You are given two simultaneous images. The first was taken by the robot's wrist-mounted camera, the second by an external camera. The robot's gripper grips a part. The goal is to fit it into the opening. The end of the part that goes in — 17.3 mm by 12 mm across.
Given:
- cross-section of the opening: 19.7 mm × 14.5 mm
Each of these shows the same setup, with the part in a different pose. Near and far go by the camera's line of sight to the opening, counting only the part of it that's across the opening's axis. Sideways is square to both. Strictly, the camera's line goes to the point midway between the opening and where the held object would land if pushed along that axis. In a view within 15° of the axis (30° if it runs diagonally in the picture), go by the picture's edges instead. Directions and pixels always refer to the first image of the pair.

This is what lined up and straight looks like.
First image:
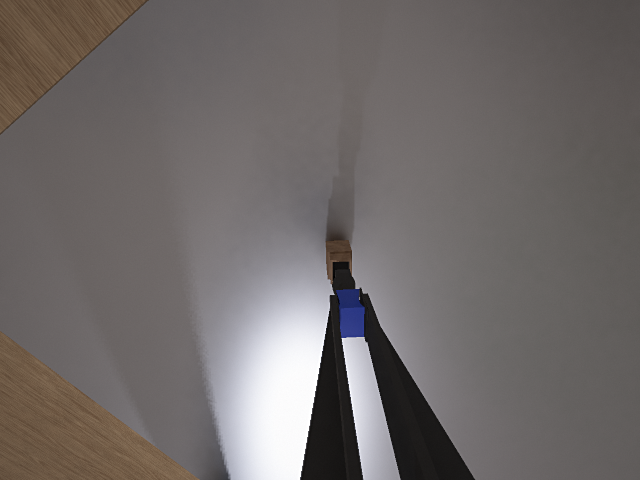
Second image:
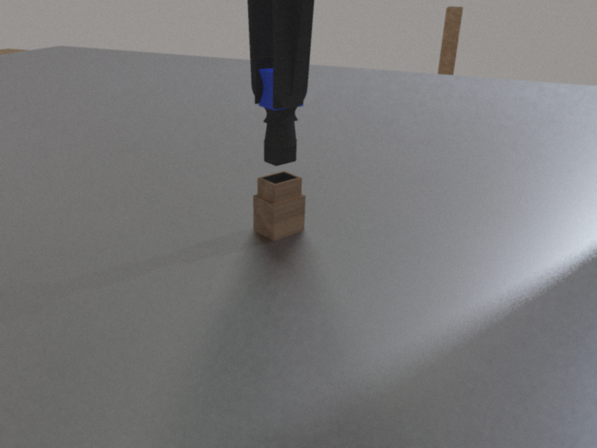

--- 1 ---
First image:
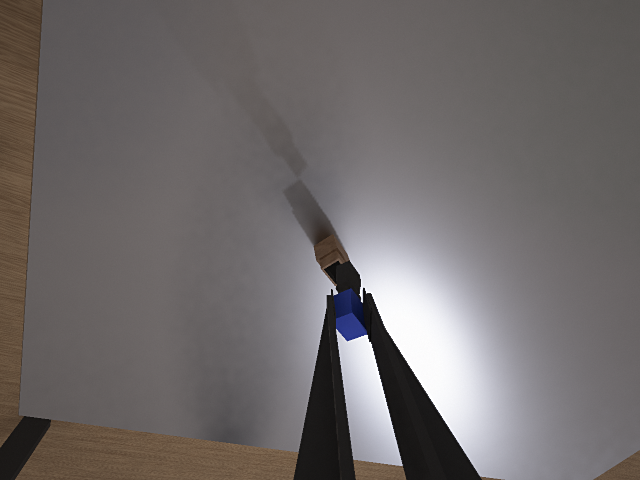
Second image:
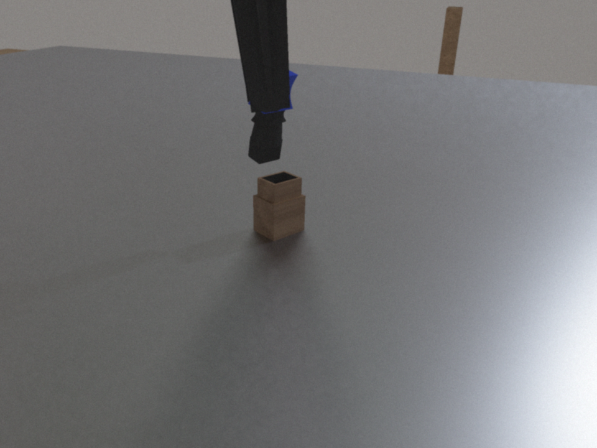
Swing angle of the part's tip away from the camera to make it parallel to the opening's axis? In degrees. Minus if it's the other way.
3
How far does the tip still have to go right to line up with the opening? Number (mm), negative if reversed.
-9.5
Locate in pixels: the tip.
[348, 270]
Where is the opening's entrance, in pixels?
[337, 272]
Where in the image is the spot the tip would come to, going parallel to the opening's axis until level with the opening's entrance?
[345, 262]

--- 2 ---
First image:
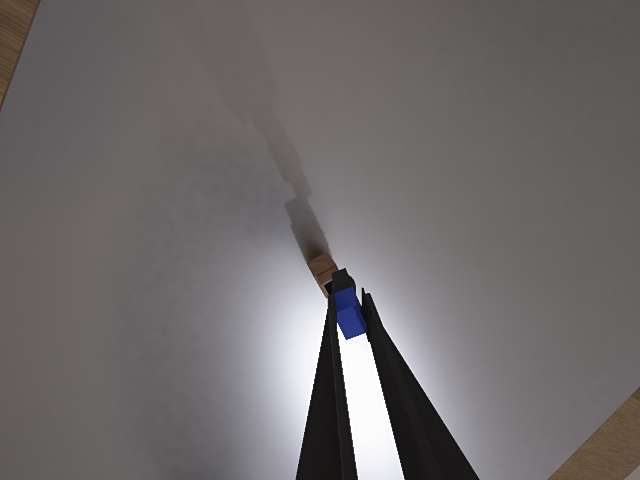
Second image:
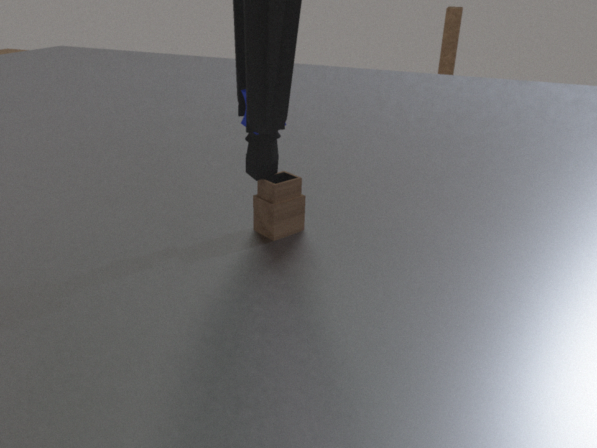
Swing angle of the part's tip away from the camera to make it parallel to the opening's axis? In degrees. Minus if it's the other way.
-9
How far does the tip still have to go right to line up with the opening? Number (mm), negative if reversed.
-9.6
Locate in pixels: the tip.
[342, 278]
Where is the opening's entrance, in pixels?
[335, 289]
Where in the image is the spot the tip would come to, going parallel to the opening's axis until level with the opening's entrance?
[341, 277]

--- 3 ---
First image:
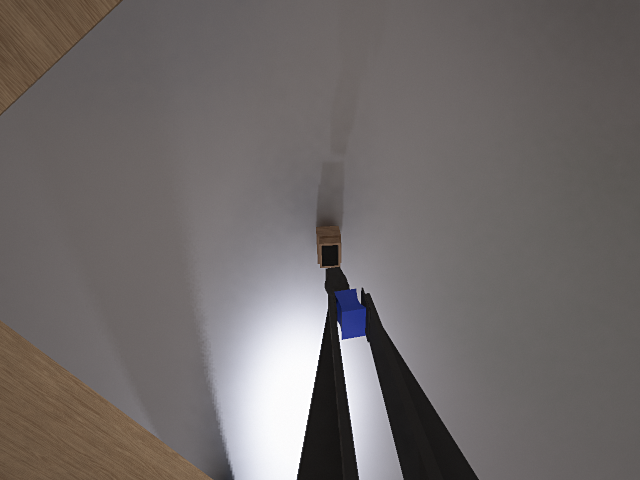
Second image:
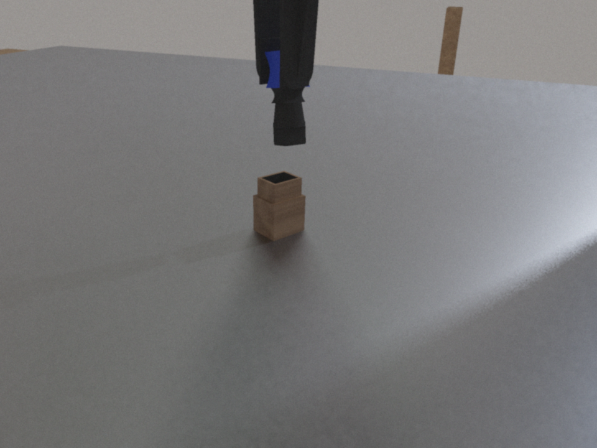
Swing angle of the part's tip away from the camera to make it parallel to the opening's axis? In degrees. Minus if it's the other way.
5
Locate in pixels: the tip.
[332, 276]
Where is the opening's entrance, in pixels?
[330, 255]
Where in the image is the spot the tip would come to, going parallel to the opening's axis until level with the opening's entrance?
[330, 264]

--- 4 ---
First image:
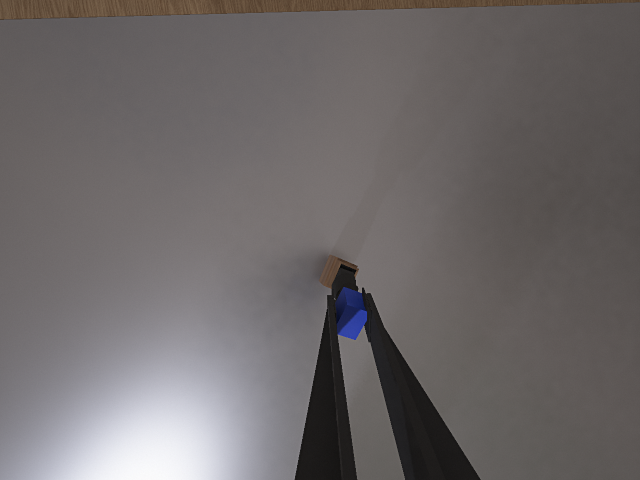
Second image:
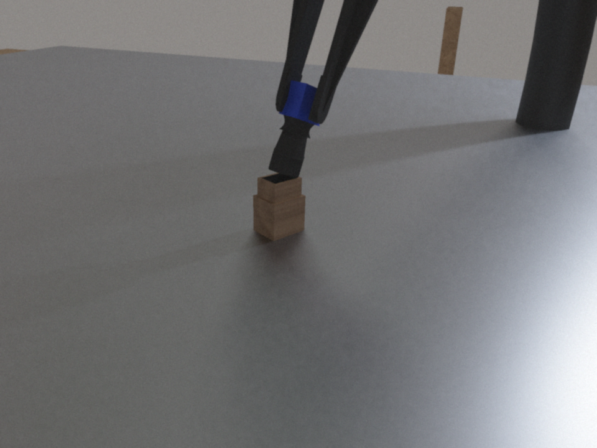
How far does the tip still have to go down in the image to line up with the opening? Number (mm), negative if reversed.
-1.3
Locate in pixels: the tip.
[342, 278]
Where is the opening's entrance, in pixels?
[344, 277]
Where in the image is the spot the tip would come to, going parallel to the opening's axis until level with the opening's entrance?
[341, 277]

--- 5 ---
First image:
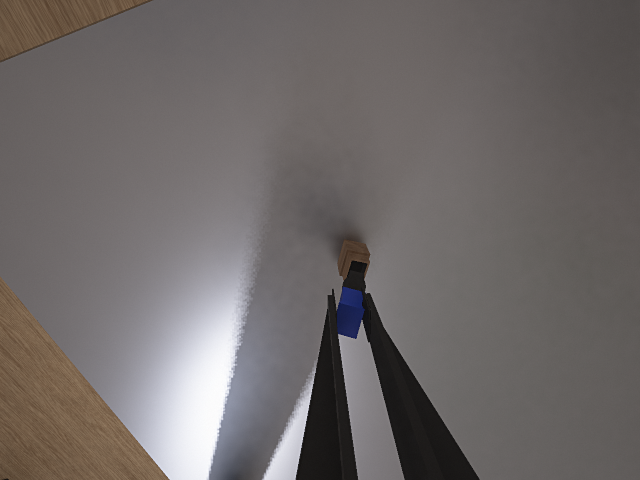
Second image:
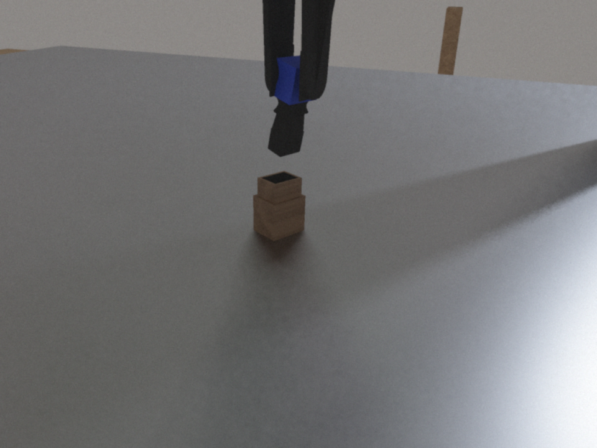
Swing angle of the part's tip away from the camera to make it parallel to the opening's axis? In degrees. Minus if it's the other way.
-7
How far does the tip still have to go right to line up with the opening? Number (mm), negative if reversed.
3.5
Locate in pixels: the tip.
[355, 280]
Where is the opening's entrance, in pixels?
[356, 271]
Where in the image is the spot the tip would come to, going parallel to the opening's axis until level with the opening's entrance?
[351, 269]
